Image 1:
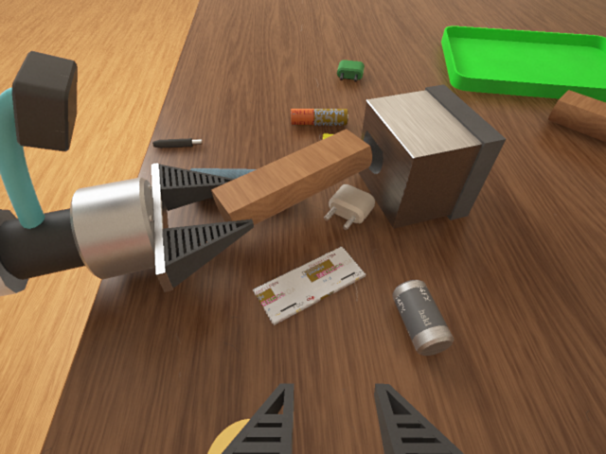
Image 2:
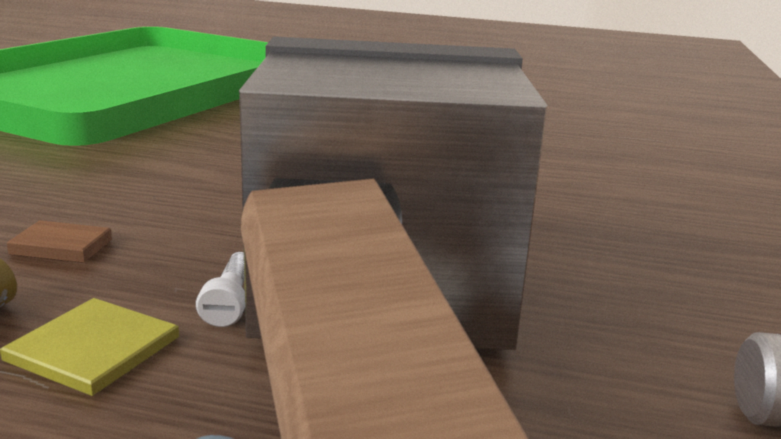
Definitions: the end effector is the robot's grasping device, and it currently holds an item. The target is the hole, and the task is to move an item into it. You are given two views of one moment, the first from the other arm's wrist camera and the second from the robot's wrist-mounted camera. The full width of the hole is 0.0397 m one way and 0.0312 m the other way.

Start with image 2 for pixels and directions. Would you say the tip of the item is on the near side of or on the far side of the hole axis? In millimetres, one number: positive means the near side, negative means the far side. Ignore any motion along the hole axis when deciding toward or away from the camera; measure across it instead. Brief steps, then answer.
Image 2: tip at (315, 222), hole at (332, 218)
Image 1: tip at (357, 147), hole at (372, 151)
Let g be the gap along the axis, d the offset away from image 2's camera, and s the offset to the right in image 2
s ≈ -4.3 mm
In image 2 it looks 2.0 mm out along the axis: 0.39 g + 0.92 d + 0.02 s = 2.0
In image 1 it looks 12.3 mm out along the axis: 0.91 g + 0.32 d - 0.26 s = 12.3
Solving: g = 13.5 mm, d = -3.5 mm
So: 3.5

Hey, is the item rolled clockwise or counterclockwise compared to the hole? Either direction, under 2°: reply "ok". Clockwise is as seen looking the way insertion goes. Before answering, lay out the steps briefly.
Across its tip, its midline runs from (241, 231) to (386, 214)
Matched to the hole, that would run from (241, 227) to (386, 218)
So it's rolled about 3° counterclockwise
So: Counterclockwise

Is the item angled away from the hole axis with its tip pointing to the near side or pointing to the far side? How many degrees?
Near side, 1°

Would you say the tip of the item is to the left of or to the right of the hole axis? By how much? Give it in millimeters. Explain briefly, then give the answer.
Tip at (315, 222), hole at (332, 218)
Gap along the axis ≈ 13.5 mm
Pushed straight in, it lands at (320, 204)
Its miss has a component of 15.0 px left
Scale that way ≈ 3.54 px/mm
Offset = 15.0 / 3.54 = 4.2 mm
So: Left, 4.2 mm

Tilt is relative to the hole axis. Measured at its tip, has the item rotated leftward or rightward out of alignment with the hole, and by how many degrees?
Leftward, 16°

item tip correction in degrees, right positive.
16

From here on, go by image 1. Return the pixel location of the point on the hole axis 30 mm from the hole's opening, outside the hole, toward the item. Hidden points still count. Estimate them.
(340, 157)

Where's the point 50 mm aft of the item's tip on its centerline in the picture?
(309, 170)

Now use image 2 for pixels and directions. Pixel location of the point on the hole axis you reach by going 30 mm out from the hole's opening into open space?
(323, 264)

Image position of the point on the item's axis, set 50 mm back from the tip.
(356, 329)

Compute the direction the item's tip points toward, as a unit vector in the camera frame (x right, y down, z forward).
[-0.25, -0.45, 0.86]

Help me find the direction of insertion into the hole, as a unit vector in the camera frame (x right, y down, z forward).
[0.01, -0.38, 0.92]

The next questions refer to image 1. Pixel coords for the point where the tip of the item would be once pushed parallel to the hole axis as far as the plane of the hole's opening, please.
(371, 145)
